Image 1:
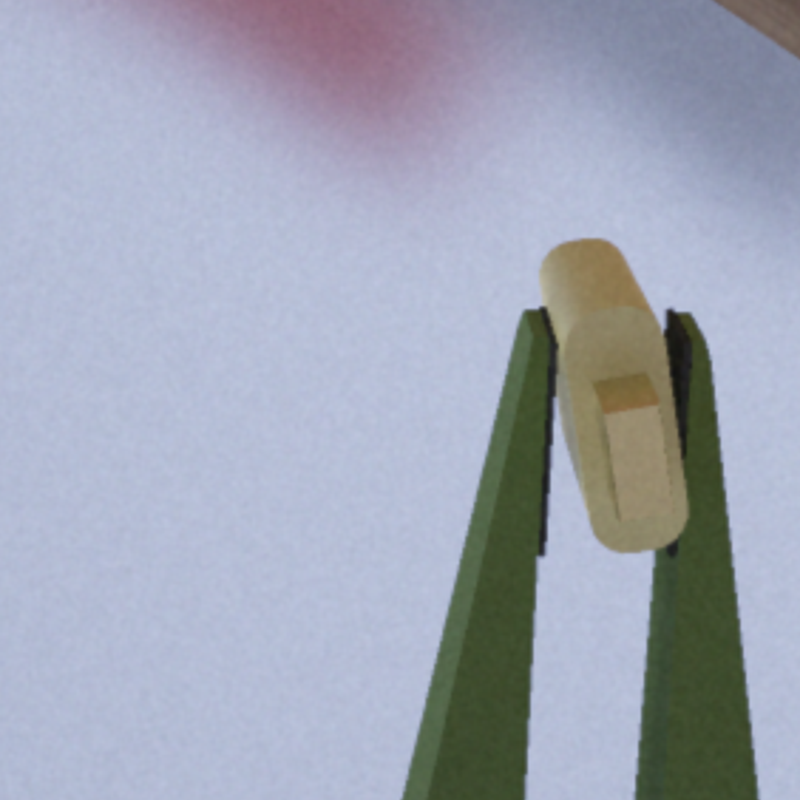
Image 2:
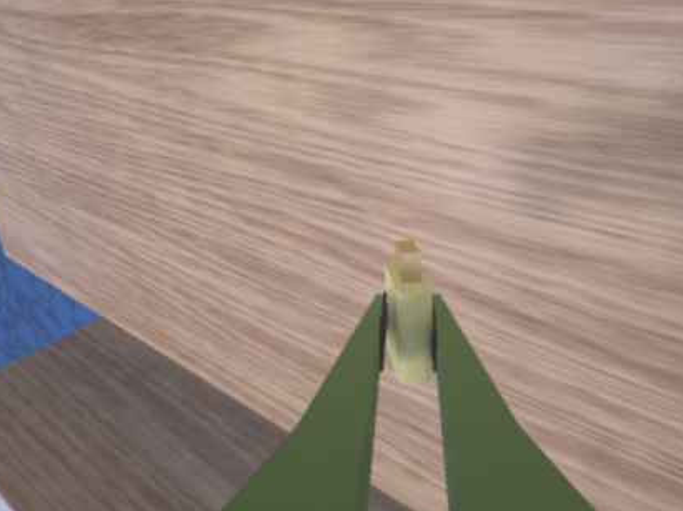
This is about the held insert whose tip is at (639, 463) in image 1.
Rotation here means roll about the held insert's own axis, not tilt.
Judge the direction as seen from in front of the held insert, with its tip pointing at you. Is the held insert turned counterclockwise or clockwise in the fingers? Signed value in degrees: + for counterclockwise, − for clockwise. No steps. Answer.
+11
